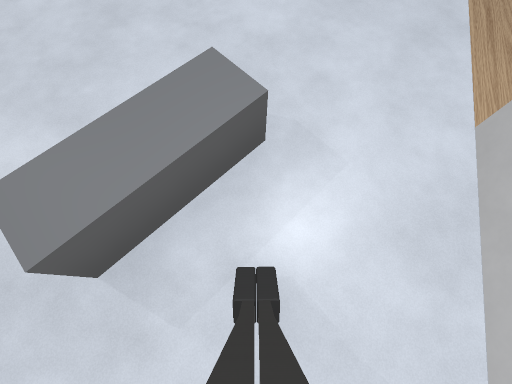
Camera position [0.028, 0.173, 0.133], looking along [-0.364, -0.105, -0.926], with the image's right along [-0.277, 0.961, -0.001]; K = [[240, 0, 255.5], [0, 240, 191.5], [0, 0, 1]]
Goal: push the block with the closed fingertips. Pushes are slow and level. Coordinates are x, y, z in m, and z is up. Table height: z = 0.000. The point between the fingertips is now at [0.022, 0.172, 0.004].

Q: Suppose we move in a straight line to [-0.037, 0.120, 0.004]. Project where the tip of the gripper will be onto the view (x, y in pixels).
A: [202, 156]

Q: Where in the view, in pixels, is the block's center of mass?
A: [155, 160]

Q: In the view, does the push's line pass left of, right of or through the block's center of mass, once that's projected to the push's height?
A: Right of it

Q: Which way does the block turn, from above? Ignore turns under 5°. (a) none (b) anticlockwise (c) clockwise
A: b
